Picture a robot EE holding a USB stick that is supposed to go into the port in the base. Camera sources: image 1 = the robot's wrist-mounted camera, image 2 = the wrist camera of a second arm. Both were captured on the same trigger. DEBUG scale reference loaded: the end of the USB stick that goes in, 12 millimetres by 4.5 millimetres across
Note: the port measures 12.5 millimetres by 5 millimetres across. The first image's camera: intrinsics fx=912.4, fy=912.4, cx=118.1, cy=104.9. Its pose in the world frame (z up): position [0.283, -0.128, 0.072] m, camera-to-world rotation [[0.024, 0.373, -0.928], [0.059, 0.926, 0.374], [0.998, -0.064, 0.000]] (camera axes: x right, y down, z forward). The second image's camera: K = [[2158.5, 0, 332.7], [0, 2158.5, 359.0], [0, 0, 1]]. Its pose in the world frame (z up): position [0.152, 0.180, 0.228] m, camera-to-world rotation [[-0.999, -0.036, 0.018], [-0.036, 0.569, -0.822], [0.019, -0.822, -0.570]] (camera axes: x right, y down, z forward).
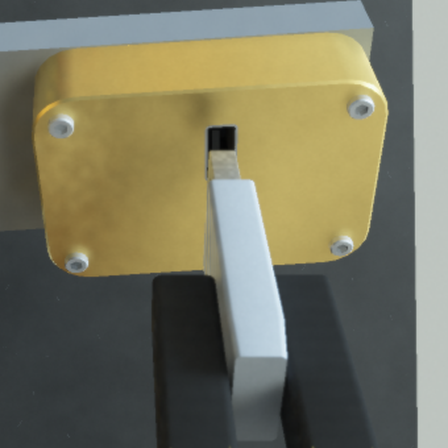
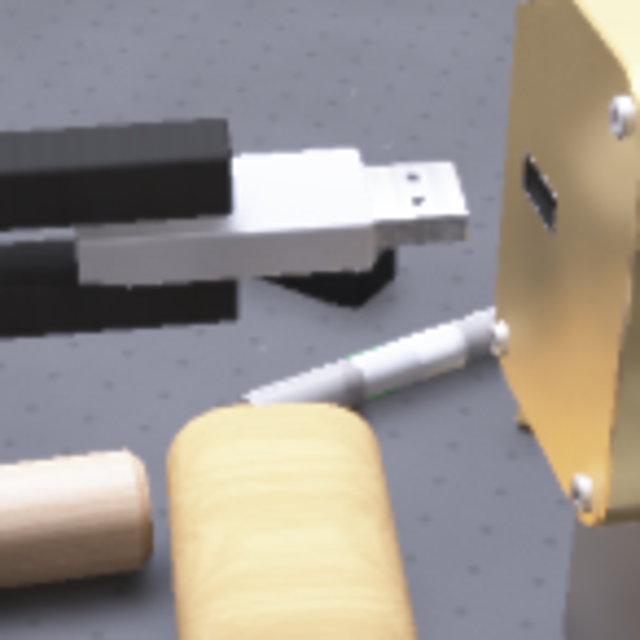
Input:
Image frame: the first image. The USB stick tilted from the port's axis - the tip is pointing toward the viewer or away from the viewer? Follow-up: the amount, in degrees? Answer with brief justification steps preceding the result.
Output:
Tip at [220, 179]
30 mm back along its center line: [240, 299]
If it were straight, that would be at [246, 316]
The difference has a component of 16.5 px toward the viewer
At about 4.49 px/mm, that's 16.5 / 4.49 = 3.7 mm
Its back end leans asin(3.7 / 30) = 7° that way, so its tip points away from the viewer
Answer: 7 deg away

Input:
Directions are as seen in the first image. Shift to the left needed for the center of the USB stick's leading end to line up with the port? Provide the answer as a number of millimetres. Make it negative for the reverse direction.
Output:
-1.0

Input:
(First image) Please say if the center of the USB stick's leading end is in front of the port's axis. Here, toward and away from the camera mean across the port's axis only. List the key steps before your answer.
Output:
The first image: tip at [220, 179], port at [221, 153]
The second image: tip at [459, 200], port at [539, 193]
Let g be the gap along the axis, d the offset away from the first image's camera, and s the offset to the right in the first image
s ≈ -1.0 mm
In the first image it looks 4.3 mm out along the axis: 0.66 g + 0.75 d = 4.3
In the second image it looks 10.1 mm out along the axis: 0.95 g - 0.28 d - 0.12 s = 10.1
Solving: g = 9.7 mm, d = -2.8 mm
Answer: Yes

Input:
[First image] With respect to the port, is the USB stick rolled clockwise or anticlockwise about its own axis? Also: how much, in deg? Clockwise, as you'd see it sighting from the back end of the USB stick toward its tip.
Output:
3 deg clockwise

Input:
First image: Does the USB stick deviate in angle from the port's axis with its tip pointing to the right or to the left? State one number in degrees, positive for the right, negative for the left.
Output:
1
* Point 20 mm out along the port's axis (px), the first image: [236, 231]
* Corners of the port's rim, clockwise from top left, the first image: [207, 127], [235, 125], [233, 178], [207, 179]
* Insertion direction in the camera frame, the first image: [-0.04, -0.61, 0.79]
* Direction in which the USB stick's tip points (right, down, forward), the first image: [0.00, -0.51, 0.86]
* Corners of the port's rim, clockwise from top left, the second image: [525, 151], [556, 200], [553, 235], [523, 185]
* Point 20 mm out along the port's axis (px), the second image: [386, 209]
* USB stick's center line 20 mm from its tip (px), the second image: [302, 211]
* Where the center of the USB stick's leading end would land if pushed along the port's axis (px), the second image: [532, 193]
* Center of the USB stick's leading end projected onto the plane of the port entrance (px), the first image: [213, 143]
